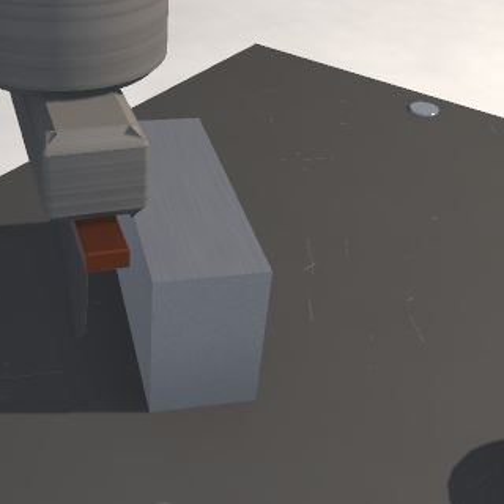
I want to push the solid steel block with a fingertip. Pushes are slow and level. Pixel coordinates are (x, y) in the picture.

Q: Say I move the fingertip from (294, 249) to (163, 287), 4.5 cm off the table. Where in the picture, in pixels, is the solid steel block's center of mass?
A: (176, 251)

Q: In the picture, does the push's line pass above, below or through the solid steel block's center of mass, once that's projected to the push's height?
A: Below it

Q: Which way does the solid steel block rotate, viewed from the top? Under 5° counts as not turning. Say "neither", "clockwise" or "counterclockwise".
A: clockwise
